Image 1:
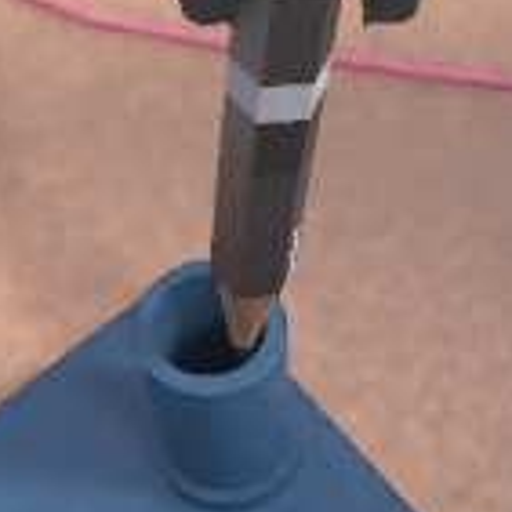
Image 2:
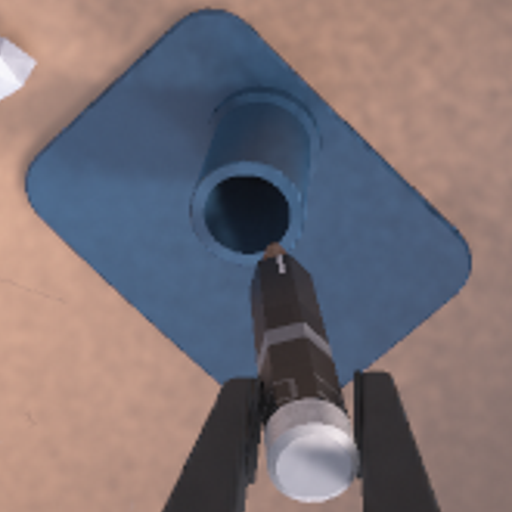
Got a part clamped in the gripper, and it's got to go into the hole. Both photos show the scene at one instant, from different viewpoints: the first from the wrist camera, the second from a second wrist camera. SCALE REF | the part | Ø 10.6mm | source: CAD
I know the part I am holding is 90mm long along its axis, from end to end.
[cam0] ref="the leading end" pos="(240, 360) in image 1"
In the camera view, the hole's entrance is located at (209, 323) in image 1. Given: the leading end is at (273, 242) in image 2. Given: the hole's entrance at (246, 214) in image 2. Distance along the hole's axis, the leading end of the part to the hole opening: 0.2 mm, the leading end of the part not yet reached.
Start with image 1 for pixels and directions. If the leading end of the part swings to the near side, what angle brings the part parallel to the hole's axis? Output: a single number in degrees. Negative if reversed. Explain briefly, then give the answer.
Leading end at (240, 360)
50 mm back along its center line: (271, 120)
If it were straight, that would be at (214, 156)
The difference has a component of 31.2 px to the far side
At about 7.7 px/mm, that's 31.2 / 7.7 = 4.1 mm
Its back end leans asin(4.1 / 50) = 5° that way, so its leading end points to the near side
Final answer: -5
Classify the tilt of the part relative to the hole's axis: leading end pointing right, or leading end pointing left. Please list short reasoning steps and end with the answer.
Leading end at (240, 360)
50 mm back along its center line: (271, 120)
If it were straight, that would be at (214, 156)
The difference has a component of 62.7 px right
At about 9.55 px/mm, that's 62.7 / 9.55 = 6.6 mm
Its back end leans asin(6.6 / 50) = 8° that way, so its leading end points left
Final answer: Left
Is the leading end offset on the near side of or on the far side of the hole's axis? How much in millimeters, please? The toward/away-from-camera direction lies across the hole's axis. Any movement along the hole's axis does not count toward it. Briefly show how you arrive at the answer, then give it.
Image 1: leading end at (240, 360), hole at (209, 323)
Image 2: leading end at (273, 242), hole at (246, 214)
Let g be the gap along the axis, d the offset away from image 1's camera, and s the offset to the right in image 1
s ≈ 3.4 mm
In image 1 it looks -5.6 mm out along the axis: 0.46 g + 0.89 d - 0.02 s = -5.6
In image 2 it looks 4.1 mm out along the axis: 0.39 g - 0.83 d - 0.39 s = 4.1
Solving: g = 0.3 mm, d = -6.4 mm
Final answer: Near side, 6.4 mm
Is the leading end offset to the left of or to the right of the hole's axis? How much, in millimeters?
Right, 3.4 mm
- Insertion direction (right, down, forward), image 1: [0.00, 0.26, 0.96]
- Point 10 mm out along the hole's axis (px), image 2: (242, 235)
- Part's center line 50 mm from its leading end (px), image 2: (290, 341)
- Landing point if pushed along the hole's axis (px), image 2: (273, 242)
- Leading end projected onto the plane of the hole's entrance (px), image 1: (240, 361)
